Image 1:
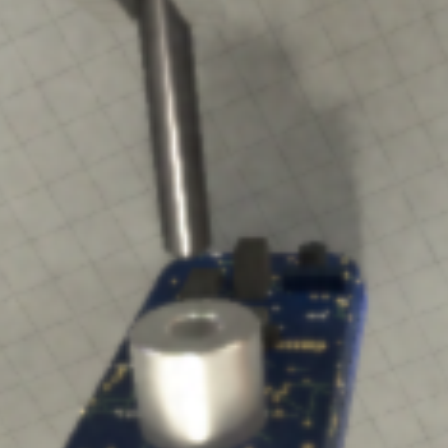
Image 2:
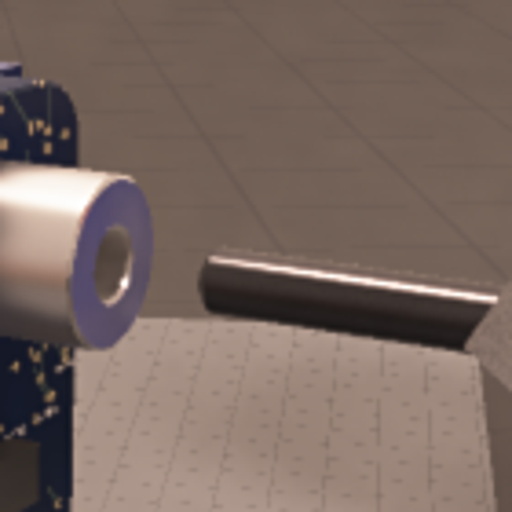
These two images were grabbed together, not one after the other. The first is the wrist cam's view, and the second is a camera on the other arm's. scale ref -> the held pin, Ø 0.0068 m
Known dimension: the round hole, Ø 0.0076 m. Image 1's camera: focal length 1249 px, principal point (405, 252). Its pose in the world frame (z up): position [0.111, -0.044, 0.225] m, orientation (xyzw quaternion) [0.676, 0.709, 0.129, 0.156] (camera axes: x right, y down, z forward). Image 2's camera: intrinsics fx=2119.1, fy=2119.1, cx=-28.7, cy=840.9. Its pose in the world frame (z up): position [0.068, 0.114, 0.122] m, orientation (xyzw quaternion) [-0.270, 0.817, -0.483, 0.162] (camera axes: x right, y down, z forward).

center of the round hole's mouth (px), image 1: (194, 325)
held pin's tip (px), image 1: (188, 251)
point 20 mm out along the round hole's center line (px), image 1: (180, 194)
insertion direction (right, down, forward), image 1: [0.03, 0.92, 0.39]
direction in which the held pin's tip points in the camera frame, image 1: [0.03, 0.92, 0.39]
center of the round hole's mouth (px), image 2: (113, 265)
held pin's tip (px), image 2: (208, 279)
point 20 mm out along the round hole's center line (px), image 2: (283, 290)
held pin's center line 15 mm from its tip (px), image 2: (340, 298)
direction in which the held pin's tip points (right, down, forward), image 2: [-0.84, -0.26, 0.48]
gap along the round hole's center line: 11.5 mm
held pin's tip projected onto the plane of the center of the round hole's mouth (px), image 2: (112, 265)
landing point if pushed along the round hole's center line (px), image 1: (196, 326)
